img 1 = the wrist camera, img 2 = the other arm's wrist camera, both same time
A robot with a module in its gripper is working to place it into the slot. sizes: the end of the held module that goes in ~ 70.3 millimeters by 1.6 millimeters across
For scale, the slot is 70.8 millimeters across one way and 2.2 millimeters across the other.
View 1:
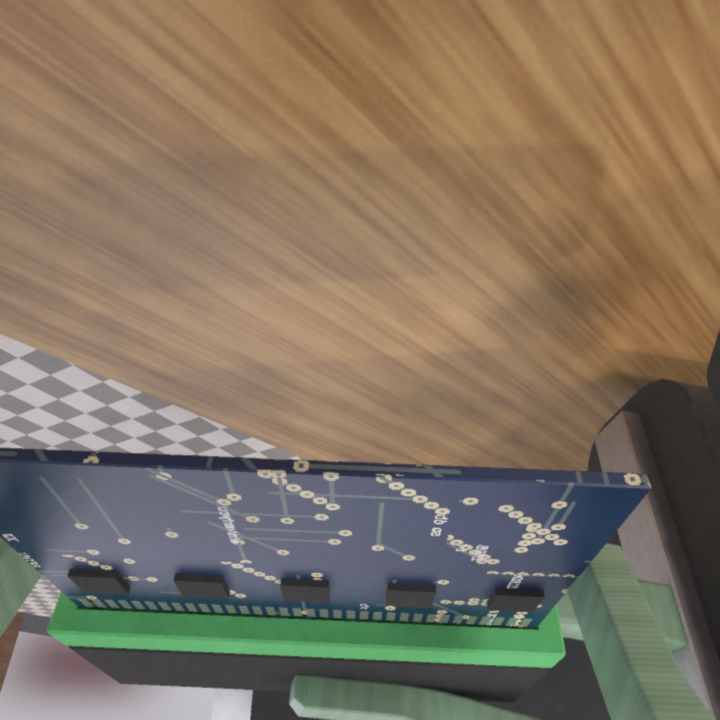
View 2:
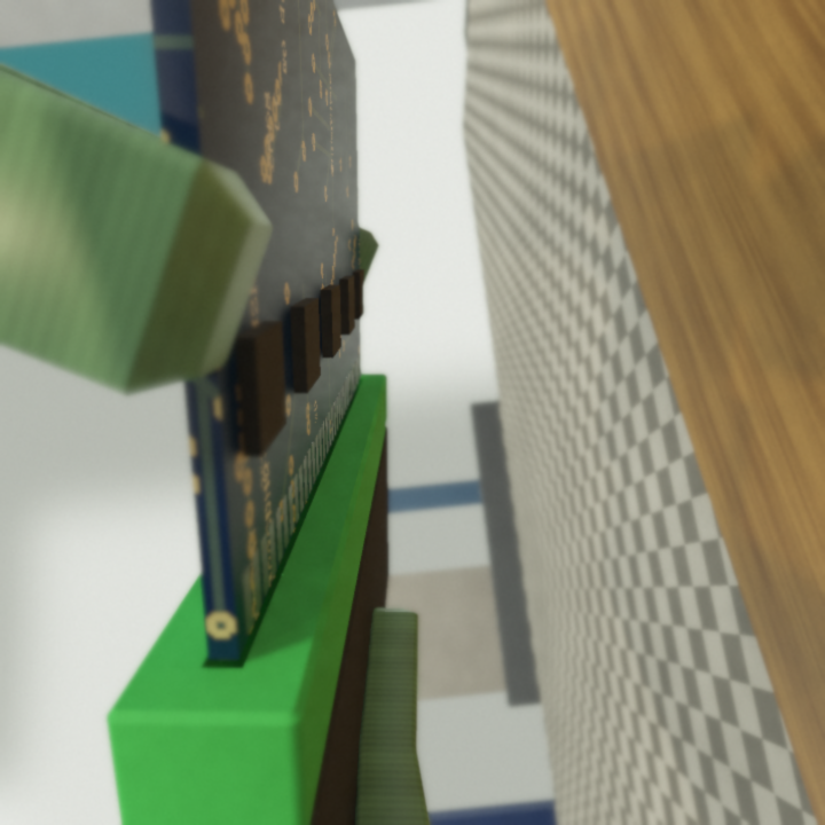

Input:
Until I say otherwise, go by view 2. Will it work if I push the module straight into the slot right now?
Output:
Yes. It's lined up and straight, so push it straight in.
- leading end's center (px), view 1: (306, 611)
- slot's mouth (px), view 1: (306, 612)
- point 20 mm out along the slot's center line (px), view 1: (296, 562)
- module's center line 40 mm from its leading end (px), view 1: (282, 485)
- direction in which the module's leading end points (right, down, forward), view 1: [-0.01, 0.65, 0.76]
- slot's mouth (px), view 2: (323, 449)
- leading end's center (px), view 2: (323, 447)
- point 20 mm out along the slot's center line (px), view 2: (316, 248)
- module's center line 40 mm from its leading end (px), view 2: (309, 7)
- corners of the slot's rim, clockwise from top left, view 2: (349, 378), (363, 378), (247, 657), (206, 657)
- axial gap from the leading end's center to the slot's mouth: 0.2 mm
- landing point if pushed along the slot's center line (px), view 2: (323, 449)
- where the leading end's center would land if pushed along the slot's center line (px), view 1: (306, 612)

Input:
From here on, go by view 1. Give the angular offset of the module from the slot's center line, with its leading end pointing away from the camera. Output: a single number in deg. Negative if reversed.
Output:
0
